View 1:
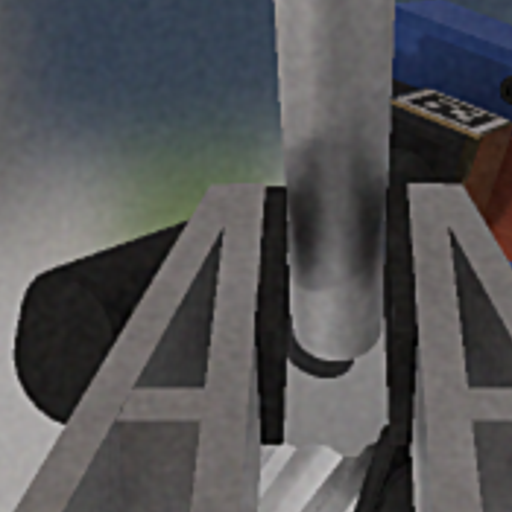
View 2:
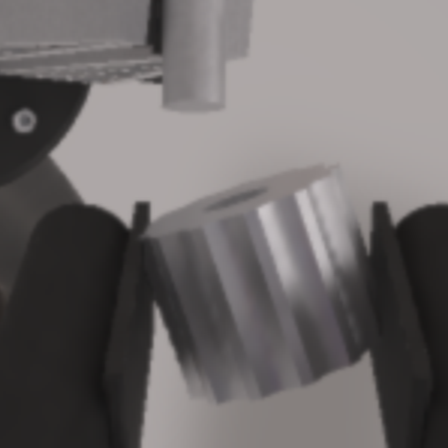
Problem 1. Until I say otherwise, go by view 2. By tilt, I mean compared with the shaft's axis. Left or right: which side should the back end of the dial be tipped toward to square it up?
Left
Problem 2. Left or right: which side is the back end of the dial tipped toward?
Right
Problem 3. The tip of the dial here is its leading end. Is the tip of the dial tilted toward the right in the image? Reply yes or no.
no
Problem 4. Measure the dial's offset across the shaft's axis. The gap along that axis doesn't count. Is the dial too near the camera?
Yes
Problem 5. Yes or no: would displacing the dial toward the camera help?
No
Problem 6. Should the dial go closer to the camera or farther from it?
Farther
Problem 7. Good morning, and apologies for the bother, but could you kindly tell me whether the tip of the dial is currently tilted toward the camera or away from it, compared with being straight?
Toward
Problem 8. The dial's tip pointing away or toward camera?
toward
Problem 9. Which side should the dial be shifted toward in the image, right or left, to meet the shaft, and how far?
Left, 4.8 mm
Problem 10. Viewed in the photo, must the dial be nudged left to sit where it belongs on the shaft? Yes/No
Yes
